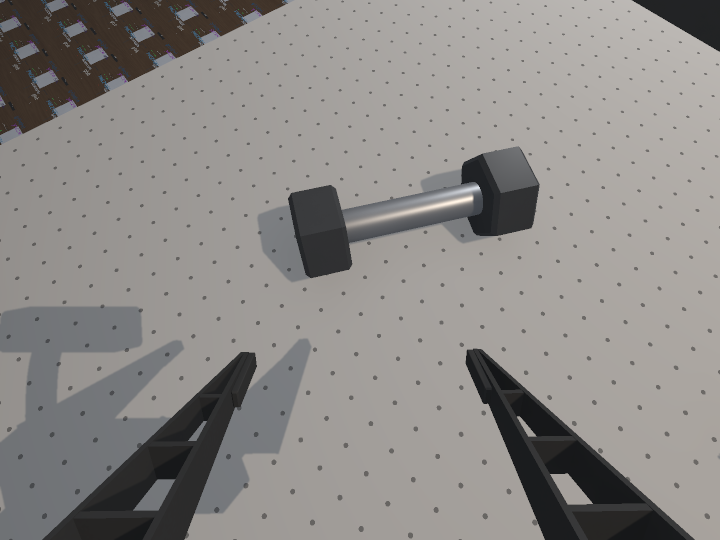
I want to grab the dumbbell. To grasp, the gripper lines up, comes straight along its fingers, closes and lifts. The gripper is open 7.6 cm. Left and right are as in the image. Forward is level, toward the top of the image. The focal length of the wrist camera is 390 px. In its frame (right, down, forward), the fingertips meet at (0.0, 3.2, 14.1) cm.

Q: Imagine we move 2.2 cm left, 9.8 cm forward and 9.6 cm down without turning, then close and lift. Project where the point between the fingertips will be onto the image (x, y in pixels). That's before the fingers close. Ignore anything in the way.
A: (330, 241)

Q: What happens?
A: It swings in the fingers, since they grip too far from its center of mass.

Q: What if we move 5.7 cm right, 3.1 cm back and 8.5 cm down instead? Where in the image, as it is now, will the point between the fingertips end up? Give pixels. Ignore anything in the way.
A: (468, 447)

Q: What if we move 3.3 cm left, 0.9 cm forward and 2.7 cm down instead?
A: (284, 347)

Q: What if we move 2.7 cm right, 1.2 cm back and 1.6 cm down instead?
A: (430, 395)

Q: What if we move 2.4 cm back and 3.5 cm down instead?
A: (361, 431)

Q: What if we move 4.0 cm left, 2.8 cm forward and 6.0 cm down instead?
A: (285, 326)

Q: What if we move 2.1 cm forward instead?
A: (360, 303)

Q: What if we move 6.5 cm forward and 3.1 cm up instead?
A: (360, 155)

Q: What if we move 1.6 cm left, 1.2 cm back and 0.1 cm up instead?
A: (314, 390)
